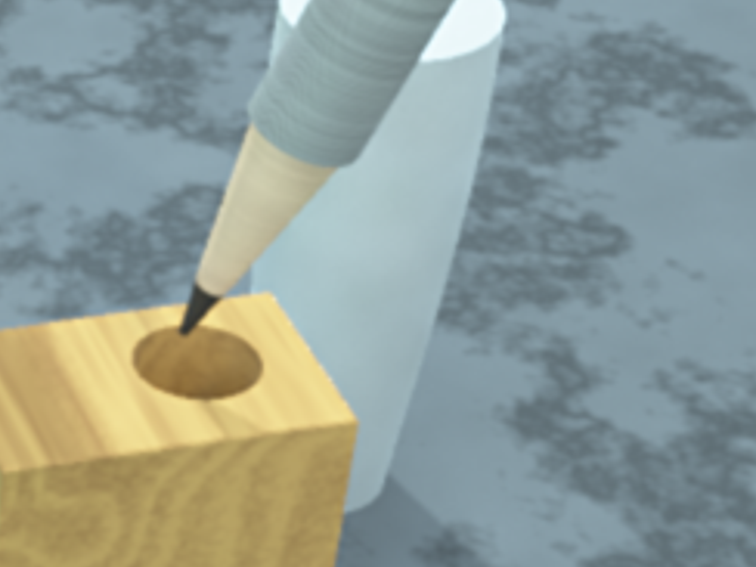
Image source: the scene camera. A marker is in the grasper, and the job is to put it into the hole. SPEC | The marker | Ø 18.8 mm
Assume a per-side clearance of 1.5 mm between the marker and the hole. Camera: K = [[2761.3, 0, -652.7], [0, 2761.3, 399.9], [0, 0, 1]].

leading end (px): (183, 332)
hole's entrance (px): (197, 361)
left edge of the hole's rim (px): (131, 354)
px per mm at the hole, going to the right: 6.1
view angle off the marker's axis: 56°
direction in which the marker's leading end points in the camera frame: [-0.22, 0.70, 0.67]
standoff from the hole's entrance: 8 mm
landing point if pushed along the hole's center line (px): (179, 368)
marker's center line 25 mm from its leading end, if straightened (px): (198, 208)

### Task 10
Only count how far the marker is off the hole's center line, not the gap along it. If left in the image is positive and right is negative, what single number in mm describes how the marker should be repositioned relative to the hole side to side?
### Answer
-3 mm

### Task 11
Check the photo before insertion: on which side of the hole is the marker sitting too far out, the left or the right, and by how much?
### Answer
The left, 3 mm

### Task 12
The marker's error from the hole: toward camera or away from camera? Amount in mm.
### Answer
Toward camera, 2 mm.

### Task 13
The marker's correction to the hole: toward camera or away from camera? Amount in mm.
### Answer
Away from camera, 2 mm.

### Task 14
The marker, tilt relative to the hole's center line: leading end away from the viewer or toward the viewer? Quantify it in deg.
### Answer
1° away

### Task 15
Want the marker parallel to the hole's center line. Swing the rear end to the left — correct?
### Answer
yes

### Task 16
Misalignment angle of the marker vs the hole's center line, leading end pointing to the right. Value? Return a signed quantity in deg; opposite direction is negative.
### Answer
-19
